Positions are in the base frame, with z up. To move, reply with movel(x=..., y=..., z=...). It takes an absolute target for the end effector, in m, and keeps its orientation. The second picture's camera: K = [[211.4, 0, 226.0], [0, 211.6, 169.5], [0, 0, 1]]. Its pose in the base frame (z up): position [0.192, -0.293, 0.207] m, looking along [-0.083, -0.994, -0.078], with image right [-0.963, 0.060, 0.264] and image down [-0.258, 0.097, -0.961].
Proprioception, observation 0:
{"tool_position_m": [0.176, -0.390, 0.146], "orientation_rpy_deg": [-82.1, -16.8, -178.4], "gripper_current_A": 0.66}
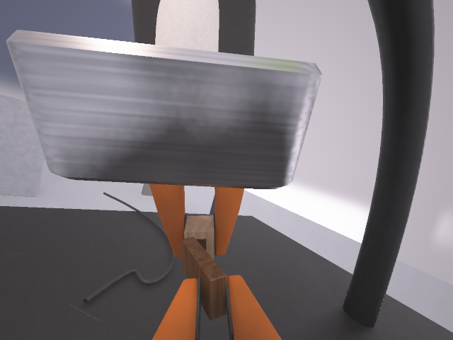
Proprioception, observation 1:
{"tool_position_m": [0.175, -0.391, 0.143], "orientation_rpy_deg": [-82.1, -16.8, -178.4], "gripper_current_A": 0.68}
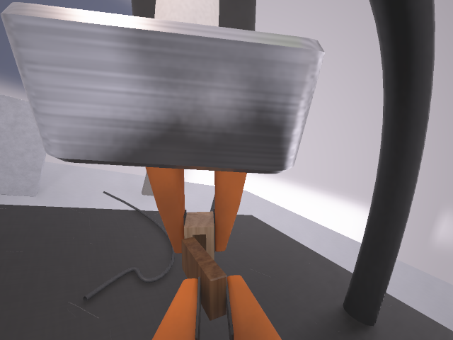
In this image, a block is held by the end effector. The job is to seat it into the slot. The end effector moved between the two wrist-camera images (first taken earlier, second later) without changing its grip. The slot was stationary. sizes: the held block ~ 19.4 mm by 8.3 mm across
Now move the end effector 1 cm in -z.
movel(x=0.175, y=-0.391, z=0.133)
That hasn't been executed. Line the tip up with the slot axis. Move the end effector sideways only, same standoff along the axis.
movel(x=0.168, y=-0.391, z=0.146)
